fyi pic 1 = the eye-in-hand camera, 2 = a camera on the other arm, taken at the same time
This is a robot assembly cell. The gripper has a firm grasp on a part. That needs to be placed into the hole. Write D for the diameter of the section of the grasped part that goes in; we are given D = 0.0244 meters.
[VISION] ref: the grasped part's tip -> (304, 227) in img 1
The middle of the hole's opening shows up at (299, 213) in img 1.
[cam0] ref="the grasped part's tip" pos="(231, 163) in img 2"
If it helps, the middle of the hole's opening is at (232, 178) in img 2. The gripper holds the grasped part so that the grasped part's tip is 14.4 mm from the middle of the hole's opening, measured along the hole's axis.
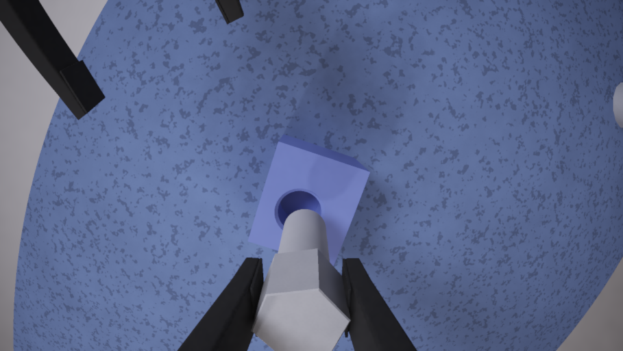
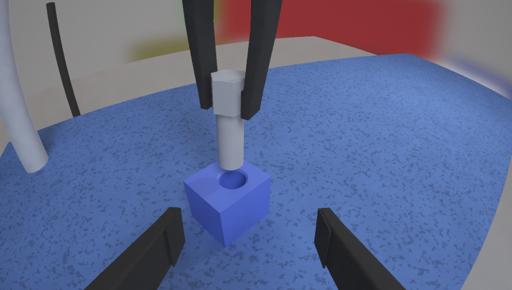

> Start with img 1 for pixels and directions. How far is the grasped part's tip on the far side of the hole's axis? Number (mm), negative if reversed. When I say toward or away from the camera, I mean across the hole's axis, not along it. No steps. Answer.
4
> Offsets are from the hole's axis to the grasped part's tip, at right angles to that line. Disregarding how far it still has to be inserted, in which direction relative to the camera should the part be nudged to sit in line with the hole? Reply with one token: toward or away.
toward
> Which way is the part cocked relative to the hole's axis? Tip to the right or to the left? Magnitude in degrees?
right, 2.1 degrees
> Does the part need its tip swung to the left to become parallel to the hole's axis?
yes
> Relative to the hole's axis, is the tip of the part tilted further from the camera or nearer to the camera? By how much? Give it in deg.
nearer, 0.9 degrees
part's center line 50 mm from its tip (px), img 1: (302, 270)
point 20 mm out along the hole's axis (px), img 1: (299, 224)
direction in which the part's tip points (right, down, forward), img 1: [0.00, -0.22, 0.98]
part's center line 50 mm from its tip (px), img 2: (230, 118)
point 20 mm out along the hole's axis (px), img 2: (231, 162)
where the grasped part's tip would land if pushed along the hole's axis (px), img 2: (231, 174)
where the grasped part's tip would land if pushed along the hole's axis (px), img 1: (304, 219)
